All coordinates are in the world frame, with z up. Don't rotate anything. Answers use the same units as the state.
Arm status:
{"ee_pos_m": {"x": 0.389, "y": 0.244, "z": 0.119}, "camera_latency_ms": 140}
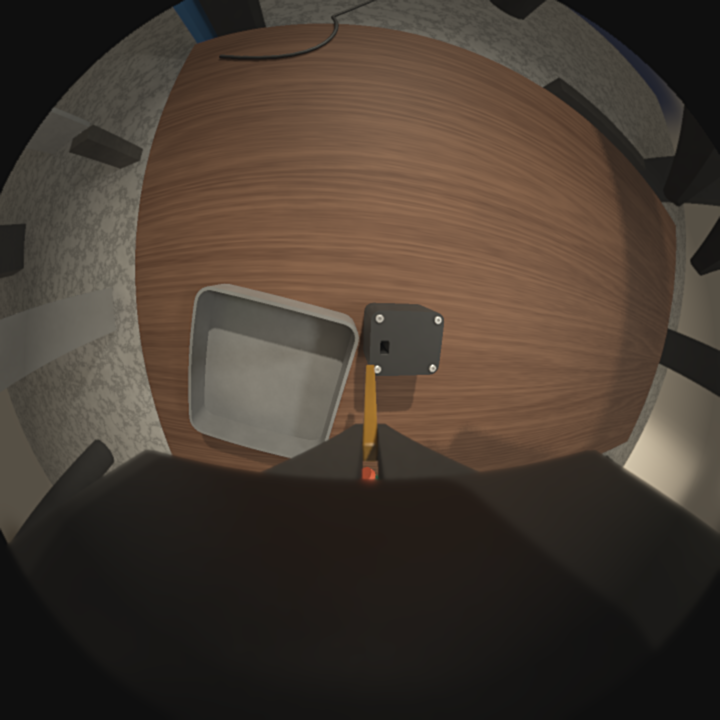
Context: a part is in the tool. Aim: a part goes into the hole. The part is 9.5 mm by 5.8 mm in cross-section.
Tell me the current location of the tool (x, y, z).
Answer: {"x": 0.389, "y": 0.244, "z": 0.119}

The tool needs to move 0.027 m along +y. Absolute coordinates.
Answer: {"x": 0.389, "y": 0.271, "z": 0.119}
